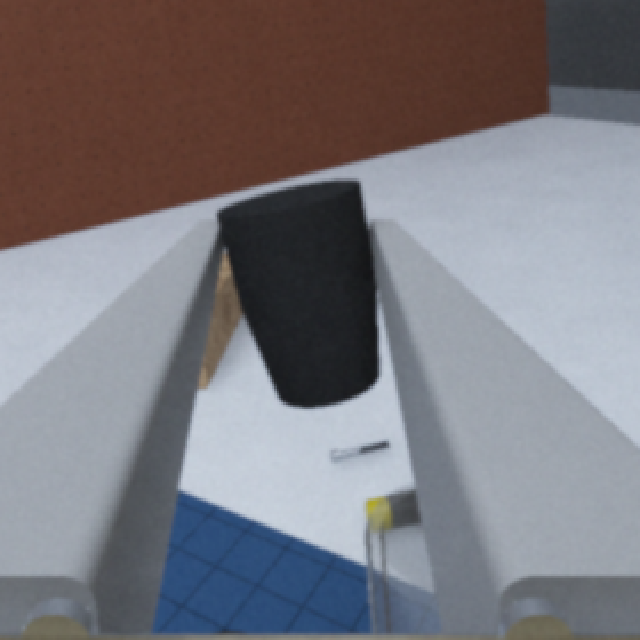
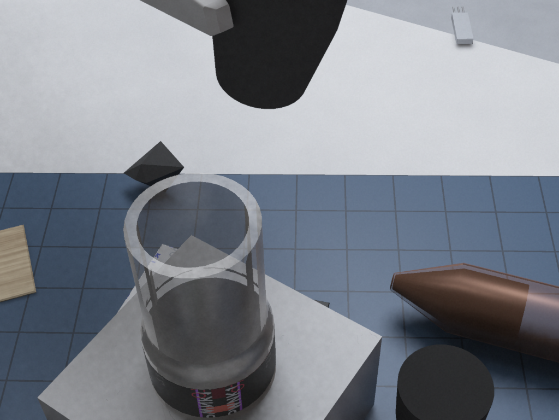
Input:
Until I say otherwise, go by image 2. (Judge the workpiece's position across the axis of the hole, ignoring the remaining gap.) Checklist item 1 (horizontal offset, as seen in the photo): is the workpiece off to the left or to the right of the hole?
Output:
Right
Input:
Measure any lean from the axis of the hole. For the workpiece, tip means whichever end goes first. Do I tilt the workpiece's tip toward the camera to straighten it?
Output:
Yes.
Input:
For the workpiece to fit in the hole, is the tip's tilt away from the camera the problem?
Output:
Yes
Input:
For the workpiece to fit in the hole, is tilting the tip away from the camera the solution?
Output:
No
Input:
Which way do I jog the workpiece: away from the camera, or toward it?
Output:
toward
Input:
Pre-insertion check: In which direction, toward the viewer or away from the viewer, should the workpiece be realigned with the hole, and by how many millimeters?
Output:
Toward the viewer, 10.9 mm
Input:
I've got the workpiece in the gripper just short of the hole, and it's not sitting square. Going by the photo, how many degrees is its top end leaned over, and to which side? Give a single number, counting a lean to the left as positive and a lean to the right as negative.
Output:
-10°
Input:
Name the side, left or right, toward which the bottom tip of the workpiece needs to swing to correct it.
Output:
right
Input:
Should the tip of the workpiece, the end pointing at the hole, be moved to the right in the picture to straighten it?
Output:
Yes
